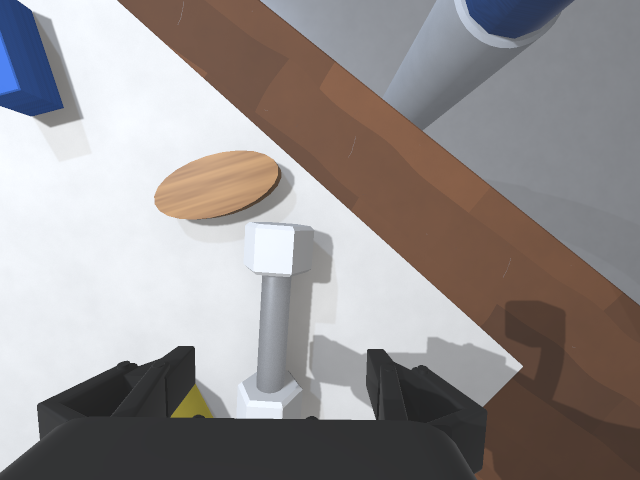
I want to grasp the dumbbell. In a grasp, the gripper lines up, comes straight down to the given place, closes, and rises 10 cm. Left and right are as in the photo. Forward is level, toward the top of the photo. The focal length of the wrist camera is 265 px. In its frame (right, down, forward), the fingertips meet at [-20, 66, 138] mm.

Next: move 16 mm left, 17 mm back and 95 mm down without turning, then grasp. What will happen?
It's held firmly, and lifts cleanly.
